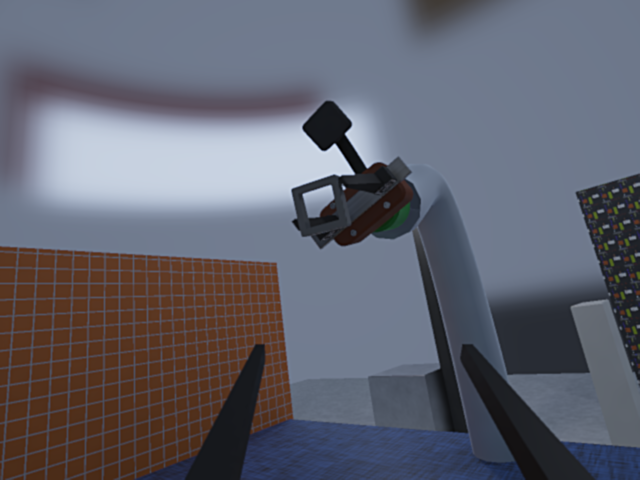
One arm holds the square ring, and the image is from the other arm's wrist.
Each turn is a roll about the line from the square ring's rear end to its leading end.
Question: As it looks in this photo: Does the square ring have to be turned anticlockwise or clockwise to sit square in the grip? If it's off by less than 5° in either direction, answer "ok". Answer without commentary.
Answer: Anticlockwise
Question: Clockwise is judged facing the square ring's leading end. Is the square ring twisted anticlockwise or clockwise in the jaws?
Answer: Clockwise
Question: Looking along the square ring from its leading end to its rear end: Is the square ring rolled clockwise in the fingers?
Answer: Yes
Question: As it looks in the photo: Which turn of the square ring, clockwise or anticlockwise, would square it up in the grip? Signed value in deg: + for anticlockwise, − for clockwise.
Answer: 24.7
